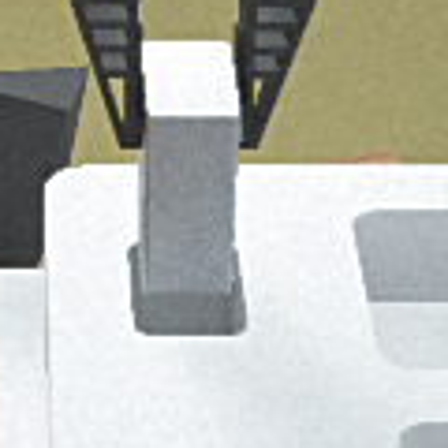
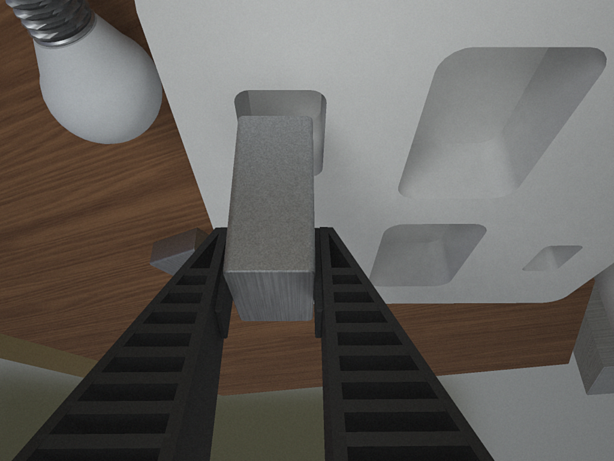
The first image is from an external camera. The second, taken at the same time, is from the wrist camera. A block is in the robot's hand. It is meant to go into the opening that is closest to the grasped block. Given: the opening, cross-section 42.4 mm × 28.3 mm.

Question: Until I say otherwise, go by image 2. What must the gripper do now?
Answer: It's lined up and straight, so slide it straight in.
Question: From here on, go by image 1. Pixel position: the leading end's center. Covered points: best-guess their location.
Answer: (182, 253)
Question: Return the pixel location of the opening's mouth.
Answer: (186, 287)
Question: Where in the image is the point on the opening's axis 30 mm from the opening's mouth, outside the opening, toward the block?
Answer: (191, 184)
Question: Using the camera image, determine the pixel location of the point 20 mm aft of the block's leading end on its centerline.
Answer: (185, 184)
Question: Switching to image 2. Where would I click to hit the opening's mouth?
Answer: (282, 138)
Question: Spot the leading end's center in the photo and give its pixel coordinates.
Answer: (278, 155)
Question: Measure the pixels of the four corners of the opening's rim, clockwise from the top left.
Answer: (231, 90), (327, 90), (322, 176), (247, 177)
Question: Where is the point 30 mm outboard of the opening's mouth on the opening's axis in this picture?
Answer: (280, 214)
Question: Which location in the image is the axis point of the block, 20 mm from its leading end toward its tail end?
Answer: (276, 207)
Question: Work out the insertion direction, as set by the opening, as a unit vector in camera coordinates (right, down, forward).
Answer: [-0.01, -0.87, 0.50]
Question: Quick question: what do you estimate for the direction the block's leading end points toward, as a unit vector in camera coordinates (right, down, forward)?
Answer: [-0.01, -0.87, 0.50]
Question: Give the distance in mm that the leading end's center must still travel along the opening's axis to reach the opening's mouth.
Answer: 8.7 mm
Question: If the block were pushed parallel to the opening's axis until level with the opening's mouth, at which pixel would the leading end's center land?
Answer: (278, 135)
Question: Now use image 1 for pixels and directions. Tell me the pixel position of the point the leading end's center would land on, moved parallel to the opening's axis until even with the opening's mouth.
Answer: (181, 283)
